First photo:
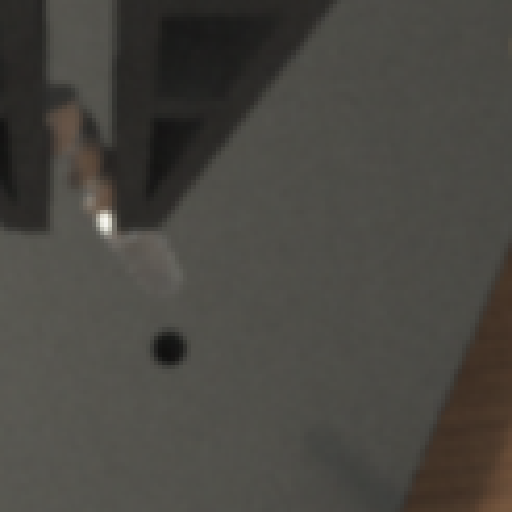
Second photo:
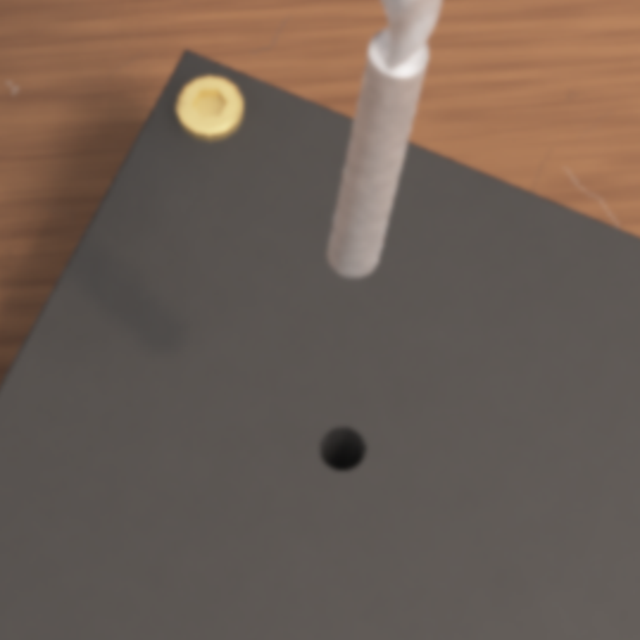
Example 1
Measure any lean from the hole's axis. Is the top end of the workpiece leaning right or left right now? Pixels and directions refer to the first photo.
Left
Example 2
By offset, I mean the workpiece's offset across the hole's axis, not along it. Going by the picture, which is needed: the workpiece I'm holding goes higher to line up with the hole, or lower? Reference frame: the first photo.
higher
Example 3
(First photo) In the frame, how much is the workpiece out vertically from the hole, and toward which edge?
2 mm, toward the bottom edge
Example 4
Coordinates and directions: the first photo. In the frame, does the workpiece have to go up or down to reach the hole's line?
It has to go up in the frame.
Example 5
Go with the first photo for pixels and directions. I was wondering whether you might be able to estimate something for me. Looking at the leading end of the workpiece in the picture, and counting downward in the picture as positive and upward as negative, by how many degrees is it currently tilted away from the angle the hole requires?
-5°
